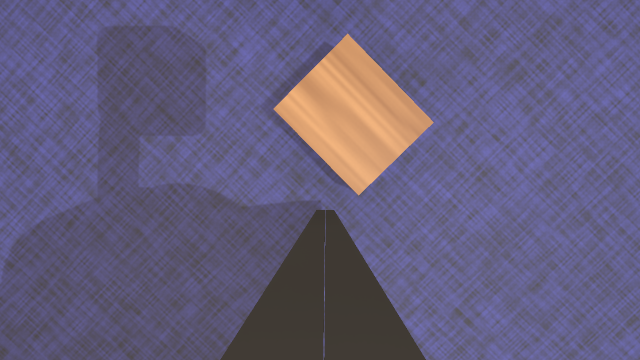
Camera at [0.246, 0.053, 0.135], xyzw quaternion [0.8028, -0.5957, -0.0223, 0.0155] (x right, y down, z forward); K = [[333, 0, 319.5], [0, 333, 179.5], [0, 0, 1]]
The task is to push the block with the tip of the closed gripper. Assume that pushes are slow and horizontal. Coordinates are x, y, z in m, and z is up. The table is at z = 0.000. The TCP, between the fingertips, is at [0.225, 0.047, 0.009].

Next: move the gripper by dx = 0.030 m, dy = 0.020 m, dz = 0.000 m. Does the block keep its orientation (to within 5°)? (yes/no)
no

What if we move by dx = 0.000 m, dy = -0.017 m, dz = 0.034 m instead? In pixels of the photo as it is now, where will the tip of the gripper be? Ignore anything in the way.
[382, 259]

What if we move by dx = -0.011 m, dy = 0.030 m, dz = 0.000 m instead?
[240, 224]
